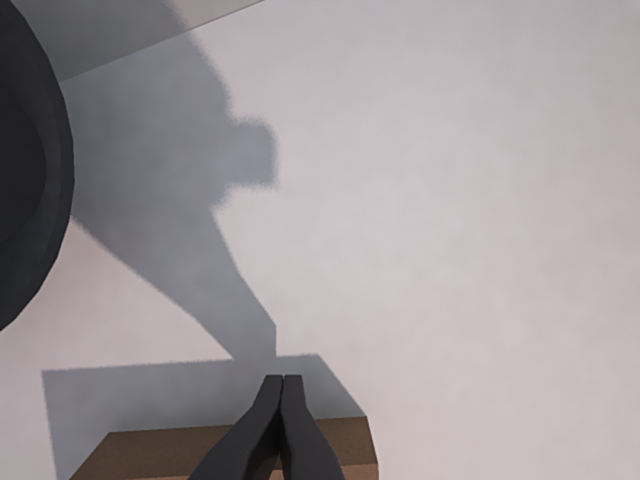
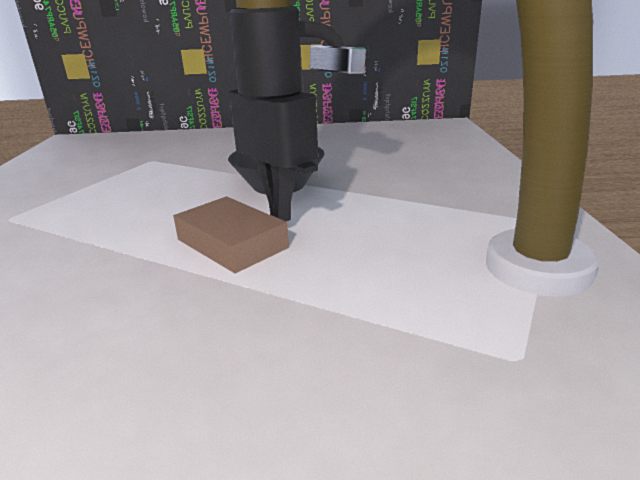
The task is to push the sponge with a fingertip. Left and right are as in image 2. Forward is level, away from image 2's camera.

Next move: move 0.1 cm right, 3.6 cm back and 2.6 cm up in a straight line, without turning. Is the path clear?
No
